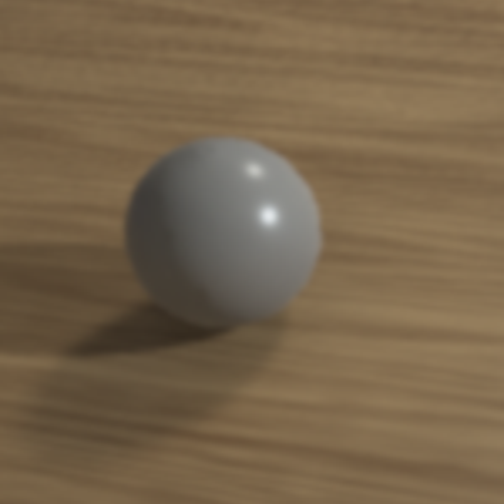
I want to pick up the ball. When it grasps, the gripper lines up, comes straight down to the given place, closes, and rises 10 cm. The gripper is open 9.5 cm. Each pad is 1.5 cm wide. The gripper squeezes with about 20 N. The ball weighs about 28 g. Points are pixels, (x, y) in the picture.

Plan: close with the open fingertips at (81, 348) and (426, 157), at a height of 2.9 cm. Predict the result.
It slips out of the fingers as they lift.
